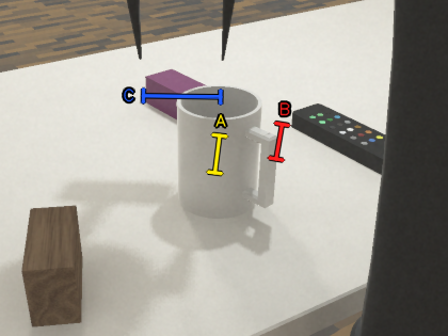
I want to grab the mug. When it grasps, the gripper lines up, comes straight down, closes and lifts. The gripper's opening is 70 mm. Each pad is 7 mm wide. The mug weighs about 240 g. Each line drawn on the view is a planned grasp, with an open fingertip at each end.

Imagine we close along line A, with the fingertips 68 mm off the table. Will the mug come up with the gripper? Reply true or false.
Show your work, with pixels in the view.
Open fingertips: [214, 172] and [219, 135]
Way in: clear.
The fingers overlap it by 34 mm from their tips.
Width at the pads: 3 mm
Once gripped, the pads press on it head-on.
Weight: about 240 g
Center of mass: [222, 159], 33 mm horizontally from the middle of where it's gripped
The pads can hold that.
Answer: true
